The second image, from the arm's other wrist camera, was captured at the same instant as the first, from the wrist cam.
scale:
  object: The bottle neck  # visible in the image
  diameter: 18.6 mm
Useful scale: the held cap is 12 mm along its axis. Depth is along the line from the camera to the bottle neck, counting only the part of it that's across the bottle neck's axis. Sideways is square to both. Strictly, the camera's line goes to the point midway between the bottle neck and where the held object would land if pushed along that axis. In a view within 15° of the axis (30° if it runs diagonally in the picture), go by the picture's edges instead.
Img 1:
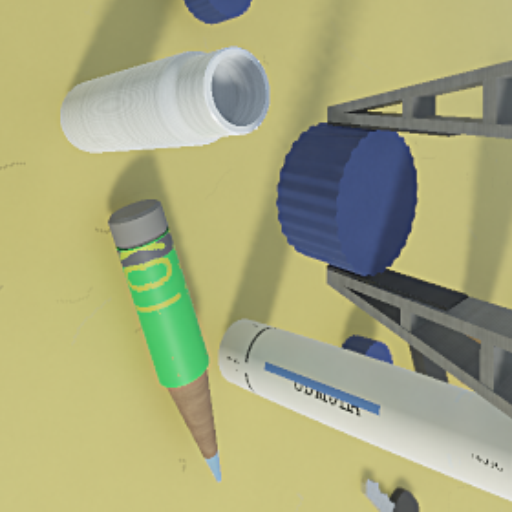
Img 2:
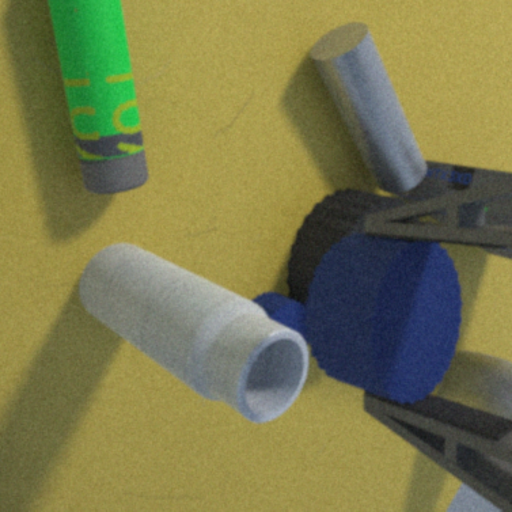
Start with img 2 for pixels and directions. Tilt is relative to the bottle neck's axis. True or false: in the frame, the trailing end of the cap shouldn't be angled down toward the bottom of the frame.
False
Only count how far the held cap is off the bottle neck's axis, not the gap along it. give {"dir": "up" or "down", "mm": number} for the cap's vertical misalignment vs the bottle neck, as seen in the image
{"dir": "up", "mm": 17.2}
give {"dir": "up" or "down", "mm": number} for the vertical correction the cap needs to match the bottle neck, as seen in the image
{"dir": "down", "mm": 17.2}
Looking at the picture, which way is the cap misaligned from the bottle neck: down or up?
Up
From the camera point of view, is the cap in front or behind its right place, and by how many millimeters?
In front, 10.9 mm
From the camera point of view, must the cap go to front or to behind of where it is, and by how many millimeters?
To behind, 10.9 mm
